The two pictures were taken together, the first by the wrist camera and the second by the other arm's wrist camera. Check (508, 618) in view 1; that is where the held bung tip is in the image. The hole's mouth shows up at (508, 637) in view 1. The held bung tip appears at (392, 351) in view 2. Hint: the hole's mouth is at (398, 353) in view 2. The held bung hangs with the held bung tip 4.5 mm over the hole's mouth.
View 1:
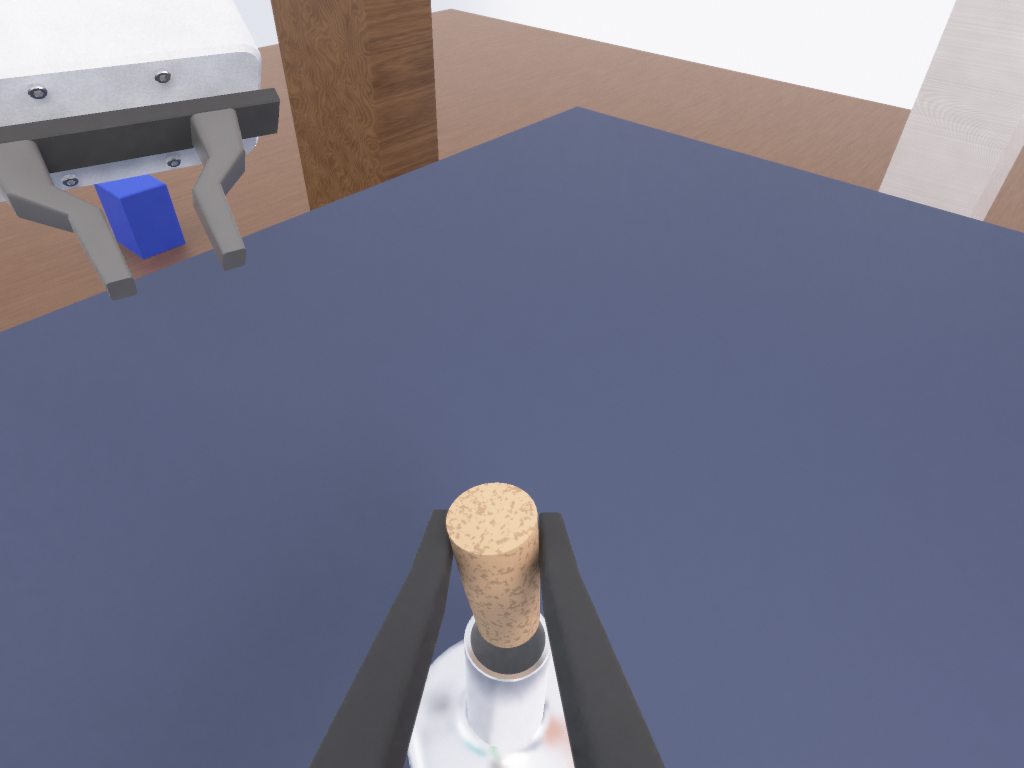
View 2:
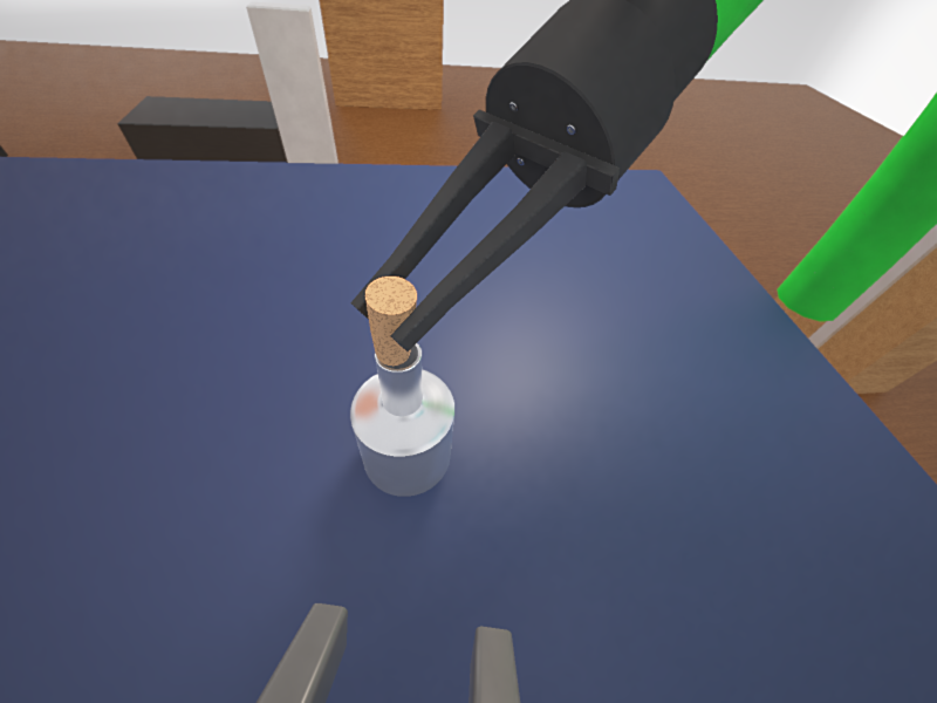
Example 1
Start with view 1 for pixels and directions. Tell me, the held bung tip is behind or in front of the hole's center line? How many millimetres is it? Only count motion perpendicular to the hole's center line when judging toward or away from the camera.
4 mm behind
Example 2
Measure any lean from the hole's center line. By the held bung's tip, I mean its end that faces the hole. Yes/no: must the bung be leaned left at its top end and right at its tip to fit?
no
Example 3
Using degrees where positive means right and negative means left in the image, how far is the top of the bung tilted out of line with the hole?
-6°
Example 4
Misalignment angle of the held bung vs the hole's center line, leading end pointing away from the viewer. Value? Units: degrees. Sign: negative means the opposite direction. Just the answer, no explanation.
-1
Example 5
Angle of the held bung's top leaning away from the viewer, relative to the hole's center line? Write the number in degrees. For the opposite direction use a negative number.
1
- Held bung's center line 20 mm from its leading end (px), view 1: (501, 577)
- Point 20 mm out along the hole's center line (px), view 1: (509, 599)
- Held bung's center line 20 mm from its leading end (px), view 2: (392, 329)
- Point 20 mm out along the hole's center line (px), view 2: (396, 328)
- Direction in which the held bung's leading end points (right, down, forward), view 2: [-0.14, 0.56, 0.82]
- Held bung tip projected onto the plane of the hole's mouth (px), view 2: (393, 356)
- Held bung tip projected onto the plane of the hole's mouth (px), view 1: (508, 626)
